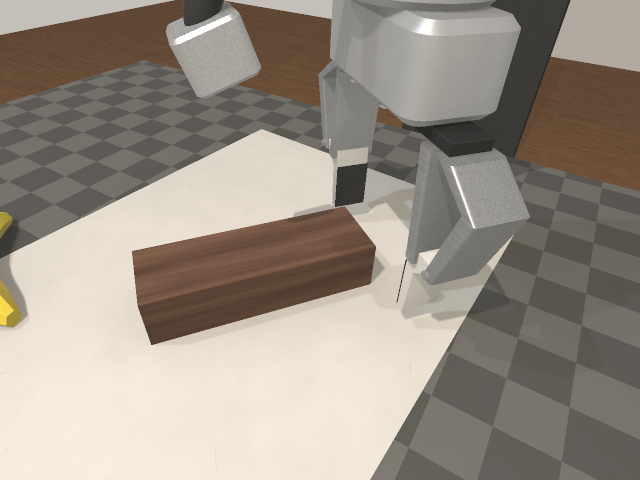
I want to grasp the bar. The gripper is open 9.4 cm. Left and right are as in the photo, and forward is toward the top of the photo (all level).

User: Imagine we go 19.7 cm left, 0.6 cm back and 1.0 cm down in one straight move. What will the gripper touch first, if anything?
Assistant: The bar
